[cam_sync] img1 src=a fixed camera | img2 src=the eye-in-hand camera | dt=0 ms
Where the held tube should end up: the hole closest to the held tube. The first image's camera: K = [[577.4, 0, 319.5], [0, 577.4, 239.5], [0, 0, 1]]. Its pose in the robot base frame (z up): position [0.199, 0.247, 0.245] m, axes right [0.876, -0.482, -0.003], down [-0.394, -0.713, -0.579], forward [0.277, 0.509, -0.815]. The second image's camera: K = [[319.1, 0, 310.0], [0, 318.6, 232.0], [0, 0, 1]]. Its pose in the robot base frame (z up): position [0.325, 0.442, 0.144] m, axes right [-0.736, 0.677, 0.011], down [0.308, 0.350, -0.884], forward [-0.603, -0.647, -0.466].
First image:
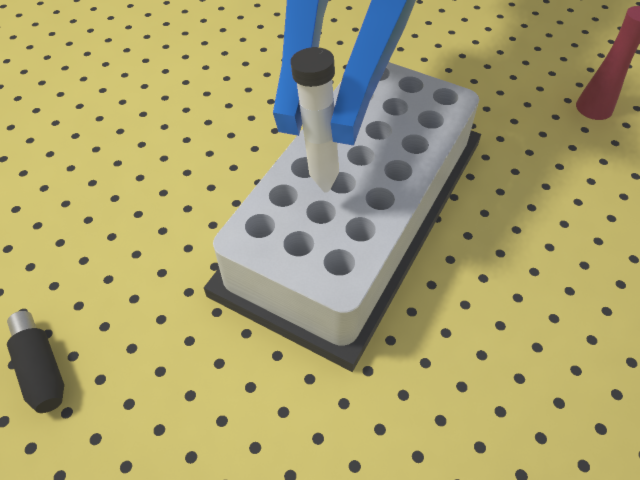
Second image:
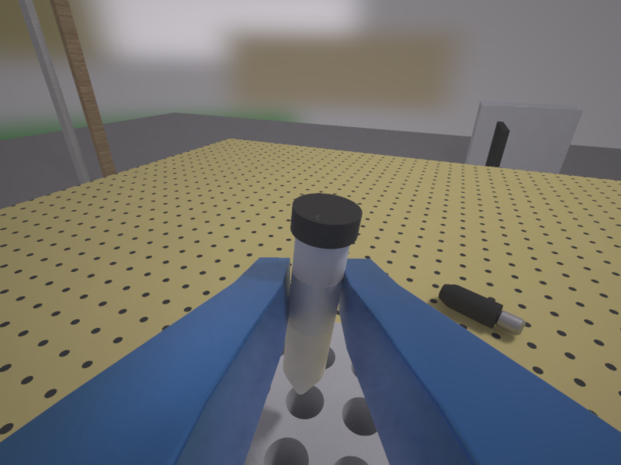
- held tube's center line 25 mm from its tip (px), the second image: (308, 336)
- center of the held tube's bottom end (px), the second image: (300, 389)
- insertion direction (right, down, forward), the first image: [0.00, 0.58, 0.82]
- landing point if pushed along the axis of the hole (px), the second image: (300, 411)
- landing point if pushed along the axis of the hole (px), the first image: (326, 205)
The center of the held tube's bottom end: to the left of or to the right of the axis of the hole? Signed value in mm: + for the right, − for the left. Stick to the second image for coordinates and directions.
-1.4
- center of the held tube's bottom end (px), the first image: (326, 189)
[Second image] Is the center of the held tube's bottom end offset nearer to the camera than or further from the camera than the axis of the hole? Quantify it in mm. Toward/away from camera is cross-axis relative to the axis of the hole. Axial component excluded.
3.9 mm nearer
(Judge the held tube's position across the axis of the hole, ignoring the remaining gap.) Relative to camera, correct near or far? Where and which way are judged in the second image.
Far
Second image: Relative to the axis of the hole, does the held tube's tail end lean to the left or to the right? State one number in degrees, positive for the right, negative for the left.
5
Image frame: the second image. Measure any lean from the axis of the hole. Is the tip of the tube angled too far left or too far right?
Too far left
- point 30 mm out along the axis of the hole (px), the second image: (305, 338)
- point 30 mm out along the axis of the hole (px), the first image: (320, 166)
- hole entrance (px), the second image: (304, 400)
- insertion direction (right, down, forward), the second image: [-0.01, 0.88, 0.47]
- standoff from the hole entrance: 11.2 mm
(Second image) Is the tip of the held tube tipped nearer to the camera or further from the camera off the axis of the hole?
further
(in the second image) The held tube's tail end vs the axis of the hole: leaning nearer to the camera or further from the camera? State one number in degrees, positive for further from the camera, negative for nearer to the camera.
-3
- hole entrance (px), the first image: (321, 211)
